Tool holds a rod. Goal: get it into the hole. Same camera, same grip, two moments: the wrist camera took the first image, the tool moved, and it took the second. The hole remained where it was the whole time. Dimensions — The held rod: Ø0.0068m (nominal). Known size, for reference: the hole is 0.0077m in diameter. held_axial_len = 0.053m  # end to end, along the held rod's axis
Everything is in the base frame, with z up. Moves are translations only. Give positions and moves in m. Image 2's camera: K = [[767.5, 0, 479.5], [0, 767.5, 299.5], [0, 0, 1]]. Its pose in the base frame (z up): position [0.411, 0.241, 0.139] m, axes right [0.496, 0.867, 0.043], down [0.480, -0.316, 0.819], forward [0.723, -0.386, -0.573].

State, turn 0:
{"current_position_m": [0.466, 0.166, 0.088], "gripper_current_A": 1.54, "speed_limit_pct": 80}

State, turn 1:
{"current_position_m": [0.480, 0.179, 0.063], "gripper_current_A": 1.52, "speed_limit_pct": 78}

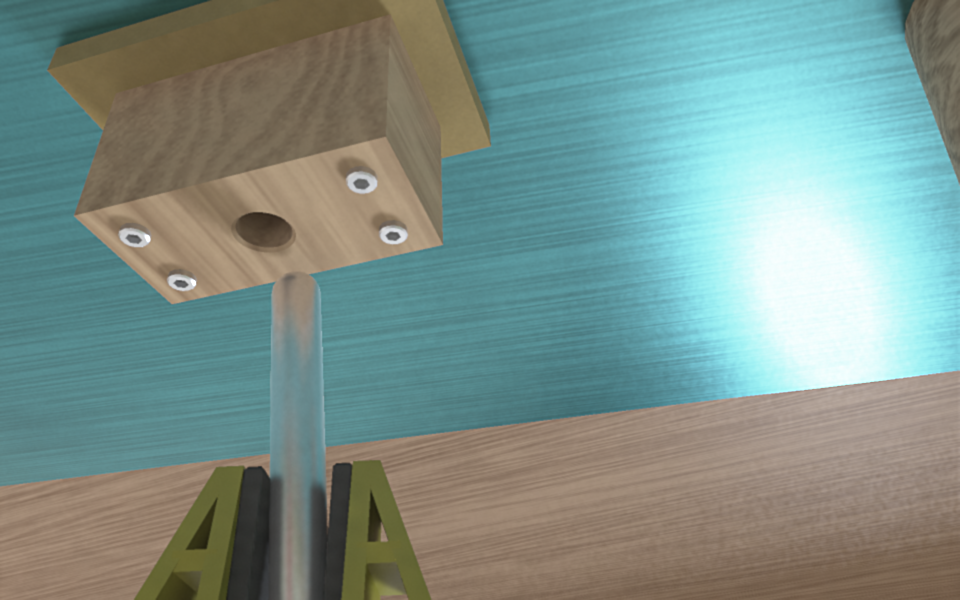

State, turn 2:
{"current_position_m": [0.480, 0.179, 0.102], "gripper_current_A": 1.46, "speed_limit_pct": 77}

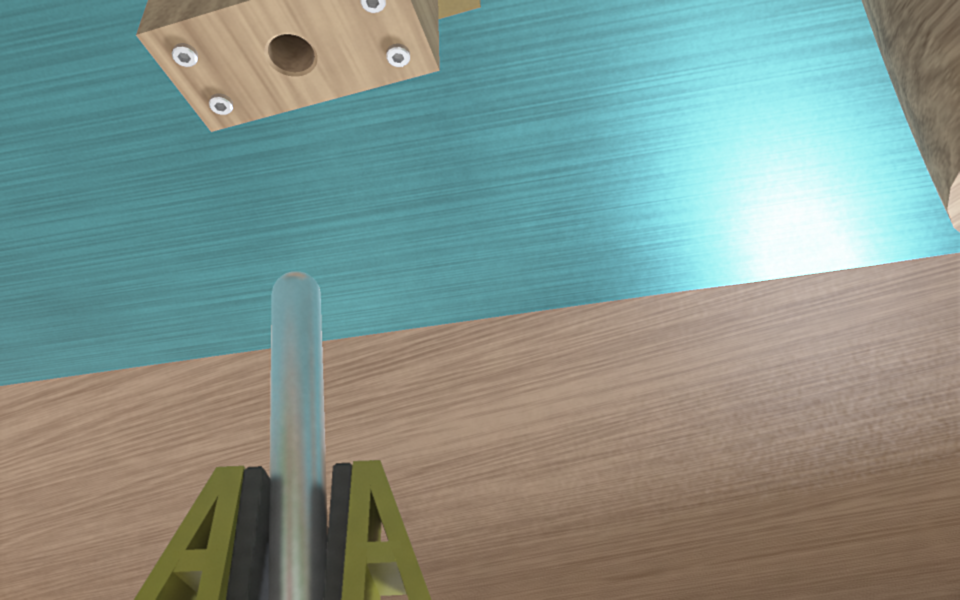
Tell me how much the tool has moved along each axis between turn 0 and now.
[0.014, 0.013, 0.014]

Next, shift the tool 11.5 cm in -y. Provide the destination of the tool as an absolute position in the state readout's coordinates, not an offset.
[0.480, 0.064, 0.102]
